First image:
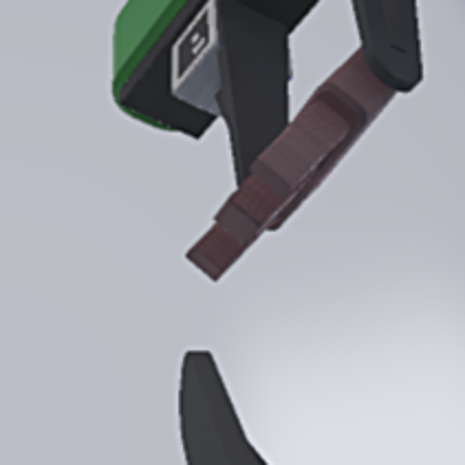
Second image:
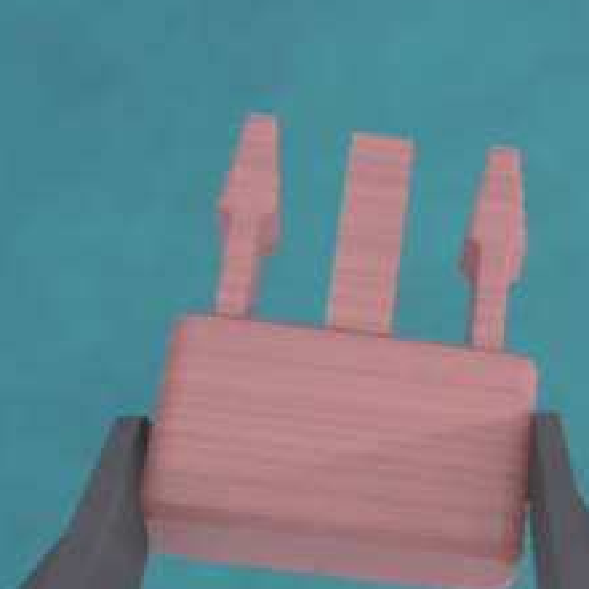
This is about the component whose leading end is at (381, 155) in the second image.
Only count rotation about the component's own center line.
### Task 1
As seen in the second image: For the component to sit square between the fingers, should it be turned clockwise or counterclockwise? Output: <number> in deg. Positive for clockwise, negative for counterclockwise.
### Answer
-5

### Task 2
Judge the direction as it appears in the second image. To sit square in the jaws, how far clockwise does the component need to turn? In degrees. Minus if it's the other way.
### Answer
-5
